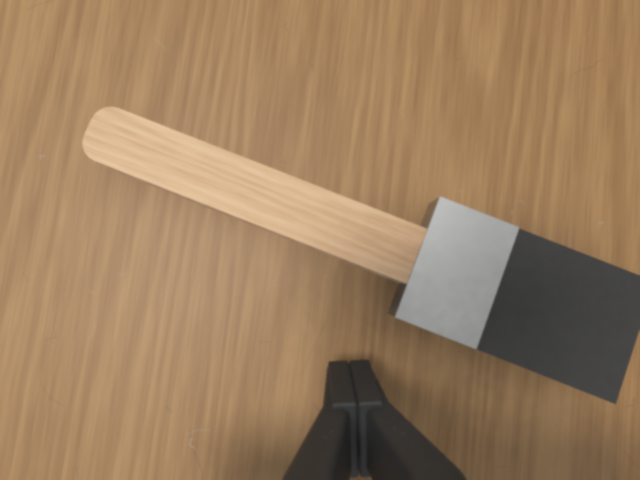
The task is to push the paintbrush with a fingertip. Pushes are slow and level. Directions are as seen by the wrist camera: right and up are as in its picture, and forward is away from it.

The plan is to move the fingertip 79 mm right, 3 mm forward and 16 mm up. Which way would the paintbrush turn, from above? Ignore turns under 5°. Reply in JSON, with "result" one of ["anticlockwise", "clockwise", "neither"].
{"result": "anticlockwise"}

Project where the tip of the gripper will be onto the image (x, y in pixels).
(598, 338)

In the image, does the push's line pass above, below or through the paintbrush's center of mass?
Below it

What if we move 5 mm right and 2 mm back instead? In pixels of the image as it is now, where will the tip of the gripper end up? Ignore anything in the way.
(366, 394)
